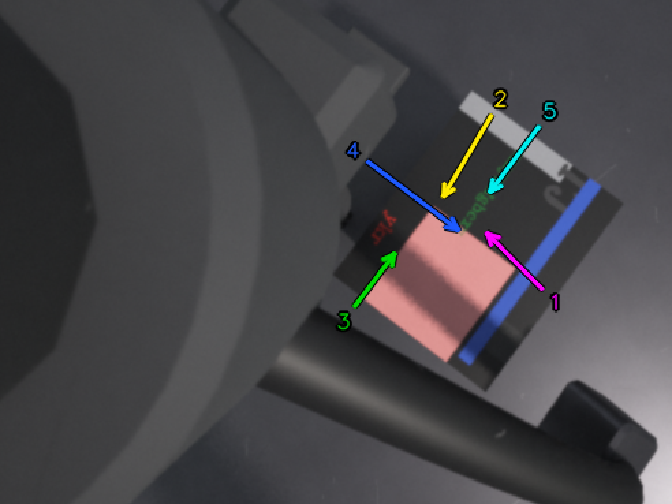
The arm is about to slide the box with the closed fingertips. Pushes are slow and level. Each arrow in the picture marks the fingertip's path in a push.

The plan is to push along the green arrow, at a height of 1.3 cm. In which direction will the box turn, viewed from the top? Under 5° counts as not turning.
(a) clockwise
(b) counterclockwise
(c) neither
a
